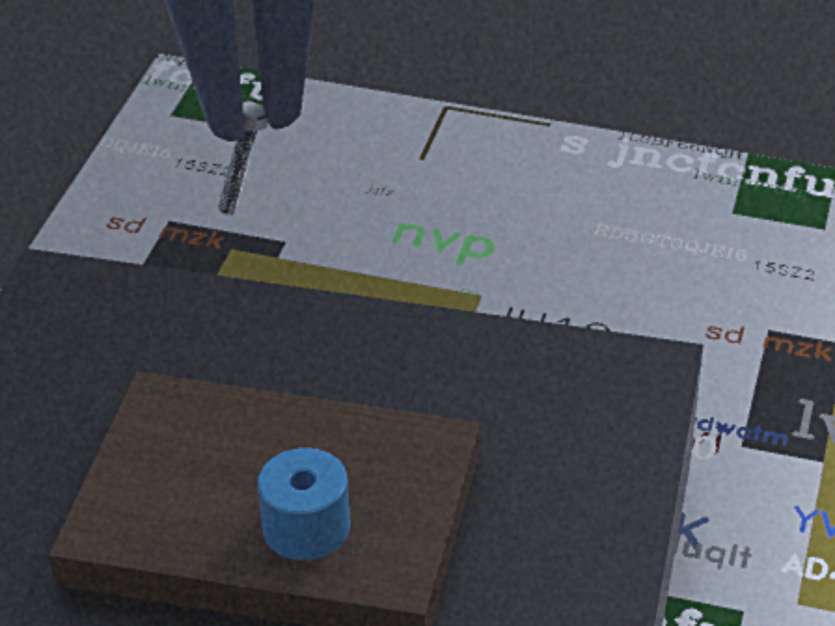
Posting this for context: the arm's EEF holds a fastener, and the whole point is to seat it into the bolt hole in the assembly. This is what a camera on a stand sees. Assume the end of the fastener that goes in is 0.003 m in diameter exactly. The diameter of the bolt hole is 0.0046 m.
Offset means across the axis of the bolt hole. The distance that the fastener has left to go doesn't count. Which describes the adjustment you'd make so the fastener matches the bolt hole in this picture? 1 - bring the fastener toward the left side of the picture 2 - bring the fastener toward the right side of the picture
2
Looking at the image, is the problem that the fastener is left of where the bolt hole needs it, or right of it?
It's left of it.
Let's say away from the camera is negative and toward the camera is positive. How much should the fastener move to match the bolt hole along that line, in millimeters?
+7.4 mm
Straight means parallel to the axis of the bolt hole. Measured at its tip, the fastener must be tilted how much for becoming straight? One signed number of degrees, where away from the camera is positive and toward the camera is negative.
+4.5°
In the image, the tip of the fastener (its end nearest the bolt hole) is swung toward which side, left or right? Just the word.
left
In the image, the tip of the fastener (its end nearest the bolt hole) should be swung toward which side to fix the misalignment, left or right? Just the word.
right
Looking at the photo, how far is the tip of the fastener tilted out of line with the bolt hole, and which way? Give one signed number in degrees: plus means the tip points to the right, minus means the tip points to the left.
-17.7°
